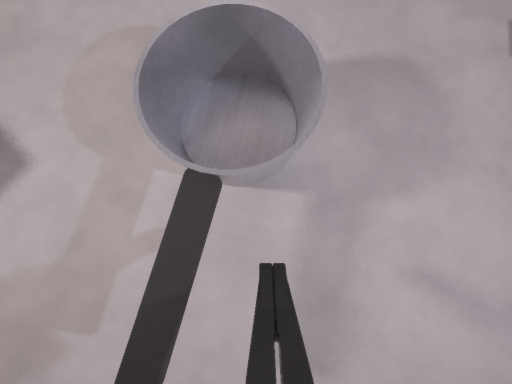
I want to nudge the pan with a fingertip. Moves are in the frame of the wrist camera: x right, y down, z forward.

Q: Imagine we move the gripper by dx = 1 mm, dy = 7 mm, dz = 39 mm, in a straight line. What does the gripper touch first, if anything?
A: Nothing

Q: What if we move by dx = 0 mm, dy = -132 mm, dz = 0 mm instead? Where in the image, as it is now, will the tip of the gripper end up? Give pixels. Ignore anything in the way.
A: [272, 37]

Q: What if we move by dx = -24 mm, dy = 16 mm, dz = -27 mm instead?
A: [223, 320]

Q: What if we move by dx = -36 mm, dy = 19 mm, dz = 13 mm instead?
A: [213, 290]
